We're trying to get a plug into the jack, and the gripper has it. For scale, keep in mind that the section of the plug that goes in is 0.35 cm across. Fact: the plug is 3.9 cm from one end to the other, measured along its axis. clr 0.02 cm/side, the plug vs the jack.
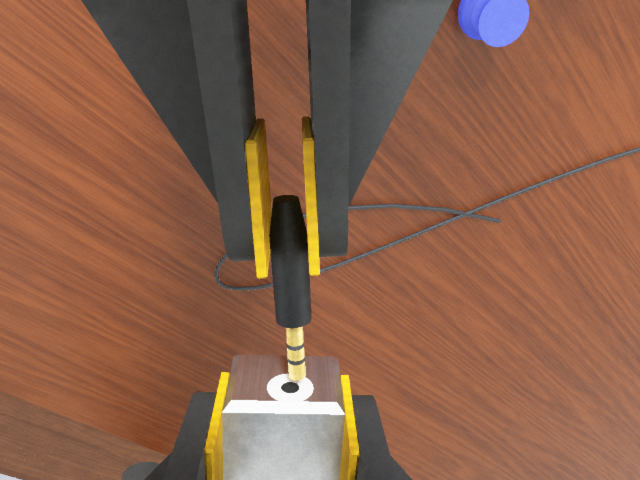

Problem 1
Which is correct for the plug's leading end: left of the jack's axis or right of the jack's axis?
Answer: Right
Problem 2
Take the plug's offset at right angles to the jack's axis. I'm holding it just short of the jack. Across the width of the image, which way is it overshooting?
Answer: To the right.
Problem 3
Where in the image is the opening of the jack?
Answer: [290, 387]
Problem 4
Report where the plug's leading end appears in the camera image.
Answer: [297, 377]
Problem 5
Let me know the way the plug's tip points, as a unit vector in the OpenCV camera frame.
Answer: [0.04, 0.93, 0.37]
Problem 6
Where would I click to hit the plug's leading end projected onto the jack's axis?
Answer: [290, 377]
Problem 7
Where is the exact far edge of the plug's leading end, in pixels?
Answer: [297, 373]
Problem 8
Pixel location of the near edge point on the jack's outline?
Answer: [289, 393]
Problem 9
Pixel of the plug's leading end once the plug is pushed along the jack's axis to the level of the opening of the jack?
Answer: [297, 387]
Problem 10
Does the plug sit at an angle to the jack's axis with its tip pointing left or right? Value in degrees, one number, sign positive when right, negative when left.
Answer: 5
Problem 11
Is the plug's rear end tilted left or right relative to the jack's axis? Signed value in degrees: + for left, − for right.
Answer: 5
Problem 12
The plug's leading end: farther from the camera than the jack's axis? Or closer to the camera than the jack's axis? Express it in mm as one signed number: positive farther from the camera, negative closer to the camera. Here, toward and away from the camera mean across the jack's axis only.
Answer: 0.1
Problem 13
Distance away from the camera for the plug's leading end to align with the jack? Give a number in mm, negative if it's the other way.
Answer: -0.1
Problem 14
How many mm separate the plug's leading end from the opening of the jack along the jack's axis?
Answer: 2.6 mm
